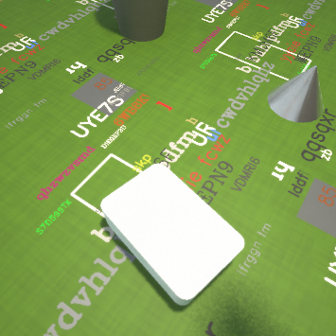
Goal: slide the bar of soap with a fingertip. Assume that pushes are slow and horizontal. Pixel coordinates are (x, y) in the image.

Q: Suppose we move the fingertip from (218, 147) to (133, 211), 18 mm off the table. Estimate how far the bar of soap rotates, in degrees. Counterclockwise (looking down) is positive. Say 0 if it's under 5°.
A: 40
